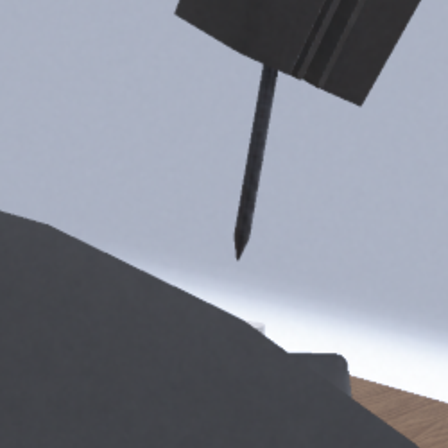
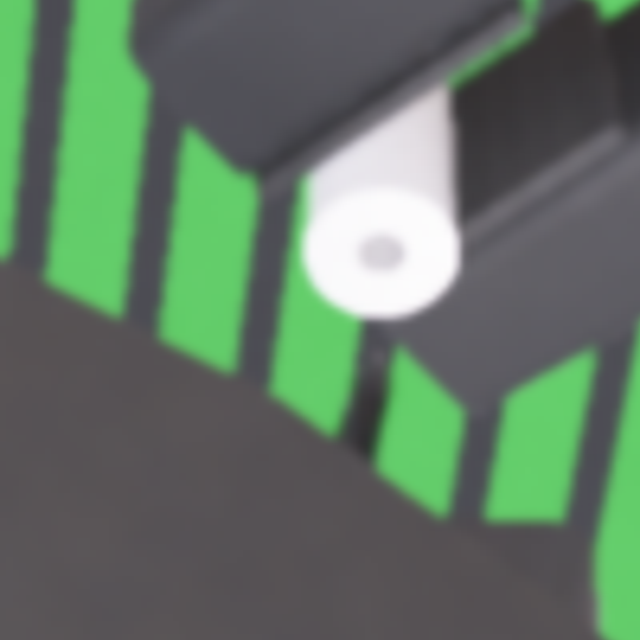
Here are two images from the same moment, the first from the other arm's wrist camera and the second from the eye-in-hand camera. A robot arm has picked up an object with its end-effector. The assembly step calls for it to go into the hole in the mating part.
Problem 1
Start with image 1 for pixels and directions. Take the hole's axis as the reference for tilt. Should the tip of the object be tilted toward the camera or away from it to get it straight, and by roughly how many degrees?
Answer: Away from the camera, 3.0°

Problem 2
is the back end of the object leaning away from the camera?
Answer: yes

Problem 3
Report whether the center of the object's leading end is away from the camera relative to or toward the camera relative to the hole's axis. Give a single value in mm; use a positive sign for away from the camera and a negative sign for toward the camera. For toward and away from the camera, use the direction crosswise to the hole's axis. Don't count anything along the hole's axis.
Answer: 0.0

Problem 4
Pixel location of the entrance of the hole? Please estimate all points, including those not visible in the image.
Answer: (237, 324)

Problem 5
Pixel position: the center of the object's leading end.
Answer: (237, 260)

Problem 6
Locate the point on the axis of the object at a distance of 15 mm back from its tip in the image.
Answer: (256, 149)

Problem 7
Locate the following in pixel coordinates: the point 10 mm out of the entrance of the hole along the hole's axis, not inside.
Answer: (237, 249)

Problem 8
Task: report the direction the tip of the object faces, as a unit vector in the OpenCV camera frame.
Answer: [-0.16, 0.99, -0.04]

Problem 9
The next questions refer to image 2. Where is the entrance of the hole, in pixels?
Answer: (381, 253)

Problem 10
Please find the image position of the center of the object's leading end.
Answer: (382, 352)

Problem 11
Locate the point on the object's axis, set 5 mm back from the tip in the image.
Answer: (365, 409)

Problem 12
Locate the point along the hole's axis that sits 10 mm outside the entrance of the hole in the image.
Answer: (382, 371)

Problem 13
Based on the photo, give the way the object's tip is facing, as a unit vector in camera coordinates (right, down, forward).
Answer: [0.01, -0.43, 0.90]

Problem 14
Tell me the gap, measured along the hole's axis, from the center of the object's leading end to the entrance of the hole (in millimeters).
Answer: 8.5

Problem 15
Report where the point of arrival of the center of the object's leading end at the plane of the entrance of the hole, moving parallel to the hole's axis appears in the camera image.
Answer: (381, 254)

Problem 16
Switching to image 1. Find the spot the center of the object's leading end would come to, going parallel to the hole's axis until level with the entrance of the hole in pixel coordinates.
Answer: (237, 324)
